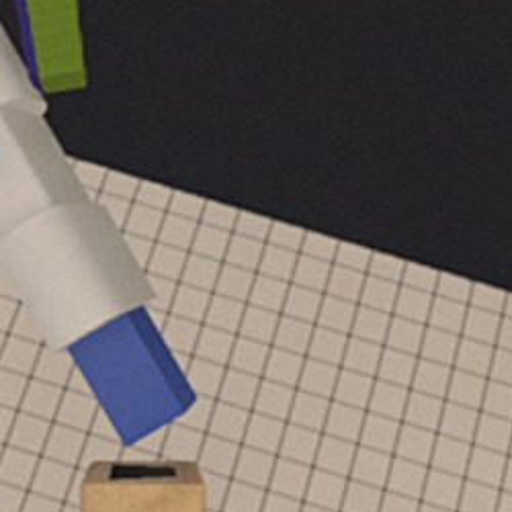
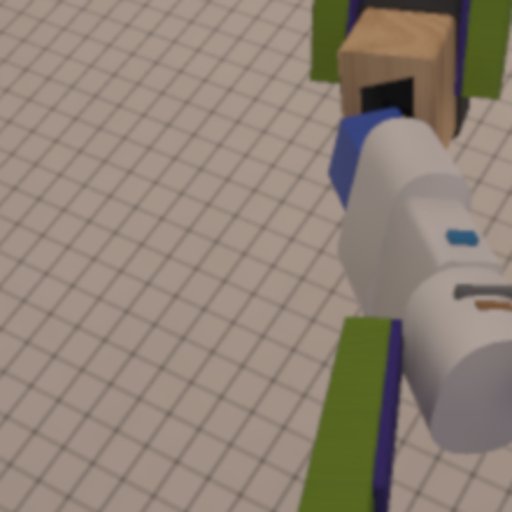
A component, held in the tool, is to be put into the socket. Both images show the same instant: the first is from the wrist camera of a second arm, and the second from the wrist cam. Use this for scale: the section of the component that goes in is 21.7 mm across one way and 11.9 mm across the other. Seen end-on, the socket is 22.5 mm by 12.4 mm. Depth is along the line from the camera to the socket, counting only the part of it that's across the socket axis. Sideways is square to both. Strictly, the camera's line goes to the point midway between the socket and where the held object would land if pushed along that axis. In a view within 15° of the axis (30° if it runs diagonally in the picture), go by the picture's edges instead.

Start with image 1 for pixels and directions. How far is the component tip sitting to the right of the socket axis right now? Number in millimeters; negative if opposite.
4.4

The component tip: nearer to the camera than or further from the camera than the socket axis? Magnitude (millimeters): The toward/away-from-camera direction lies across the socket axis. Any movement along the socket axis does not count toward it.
further, 2.6 mm

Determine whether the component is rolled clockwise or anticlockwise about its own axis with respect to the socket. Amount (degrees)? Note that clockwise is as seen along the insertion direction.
clockwise, 16 deg

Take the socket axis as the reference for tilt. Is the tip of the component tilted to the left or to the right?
The tip is tilted to the right.

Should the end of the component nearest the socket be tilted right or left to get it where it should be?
left

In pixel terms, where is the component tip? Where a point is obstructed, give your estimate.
[166, 421]

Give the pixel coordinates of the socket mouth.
[143, 471]

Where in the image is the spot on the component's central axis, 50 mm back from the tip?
[30, 190]

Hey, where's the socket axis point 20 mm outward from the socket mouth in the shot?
[143, 365]

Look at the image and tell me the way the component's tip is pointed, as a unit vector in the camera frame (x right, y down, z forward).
[0.51, 0.86, 0.09]

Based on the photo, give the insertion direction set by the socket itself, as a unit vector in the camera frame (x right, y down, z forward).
[0.00, 0.99, 0.11]

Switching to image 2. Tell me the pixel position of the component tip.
[358, 147]

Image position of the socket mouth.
[388, 118]

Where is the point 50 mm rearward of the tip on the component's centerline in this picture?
[429, 280]

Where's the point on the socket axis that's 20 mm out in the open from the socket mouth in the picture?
[364, 164]

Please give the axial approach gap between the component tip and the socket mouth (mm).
9.4 mm

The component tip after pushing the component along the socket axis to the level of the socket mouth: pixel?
[369, 126]

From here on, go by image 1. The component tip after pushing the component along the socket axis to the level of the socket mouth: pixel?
[165, 469]
